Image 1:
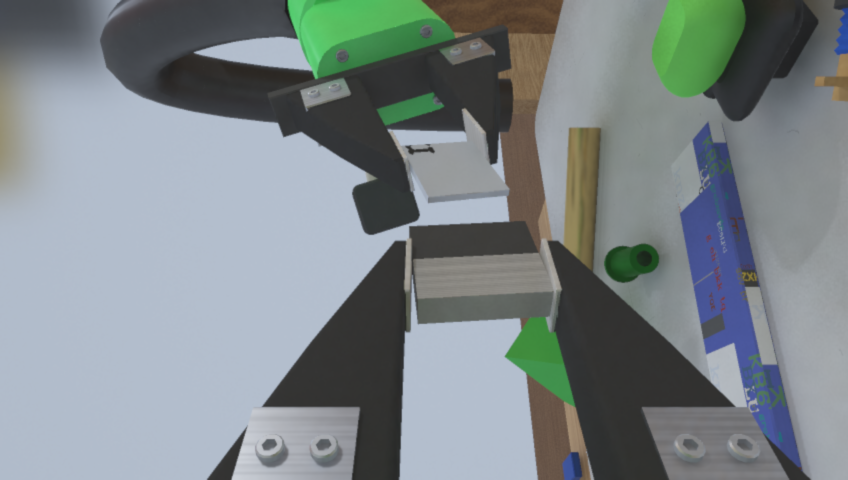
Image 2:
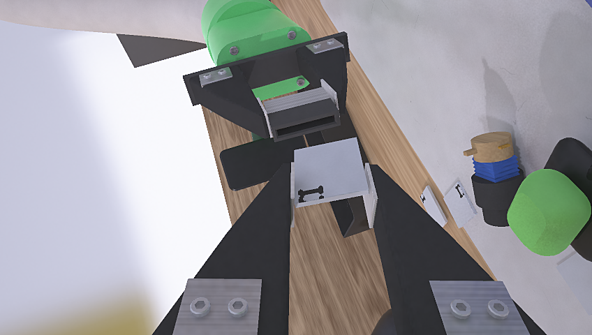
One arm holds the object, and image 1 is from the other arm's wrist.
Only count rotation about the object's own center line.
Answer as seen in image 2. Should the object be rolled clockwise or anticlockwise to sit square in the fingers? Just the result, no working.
Clockwise
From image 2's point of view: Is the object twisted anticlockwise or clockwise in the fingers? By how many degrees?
Anticlockwise, 15°
